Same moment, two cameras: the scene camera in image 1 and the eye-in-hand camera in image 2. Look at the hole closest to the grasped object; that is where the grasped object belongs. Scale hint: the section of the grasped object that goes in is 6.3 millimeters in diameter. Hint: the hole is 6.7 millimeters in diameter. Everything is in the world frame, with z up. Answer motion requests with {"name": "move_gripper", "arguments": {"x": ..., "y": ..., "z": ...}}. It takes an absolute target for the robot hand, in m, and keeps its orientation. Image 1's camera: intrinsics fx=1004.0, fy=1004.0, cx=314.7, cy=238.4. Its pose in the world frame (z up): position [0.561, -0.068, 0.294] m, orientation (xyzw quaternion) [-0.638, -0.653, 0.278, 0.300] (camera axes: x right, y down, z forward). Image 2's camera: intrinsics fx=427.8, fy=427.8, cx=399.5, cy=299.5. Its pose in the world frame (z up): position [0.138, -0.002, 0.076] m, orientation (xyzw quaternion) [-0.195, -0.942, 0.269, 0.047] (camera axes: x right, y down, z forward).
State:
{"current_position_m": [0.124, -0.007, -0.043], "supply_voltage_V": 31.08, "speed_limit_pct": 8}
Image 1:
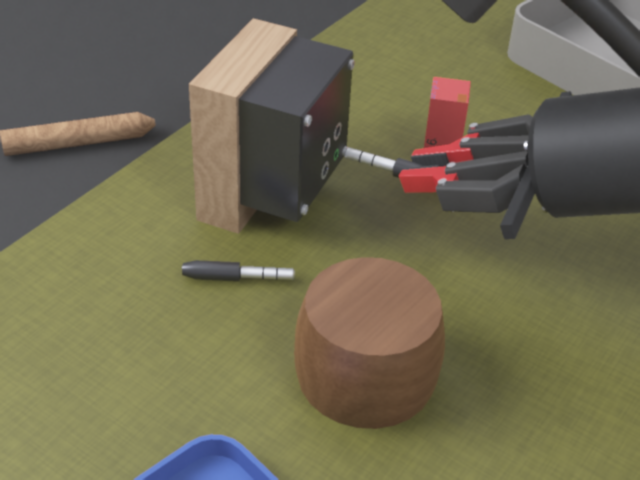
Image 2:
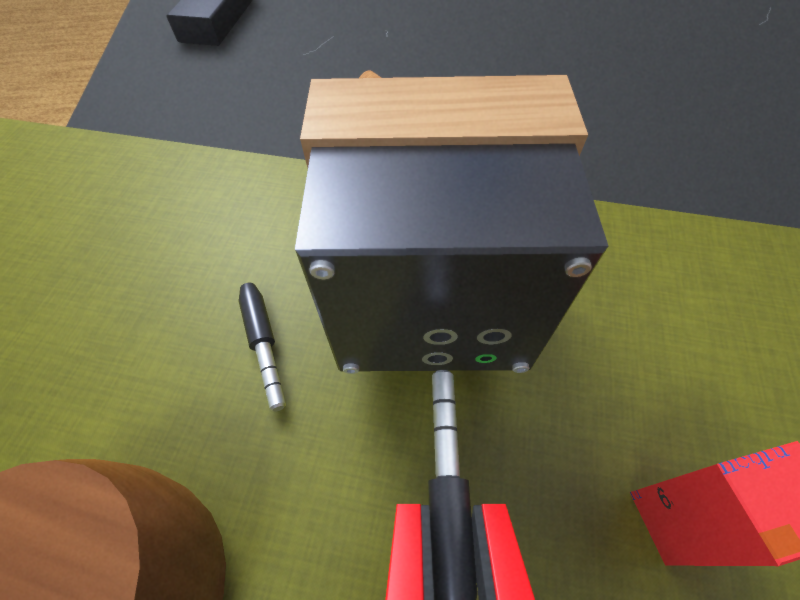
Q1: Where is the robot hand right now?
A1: [0.124, -0.007, -0.043]
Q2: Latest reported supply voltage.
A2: 31.08 V
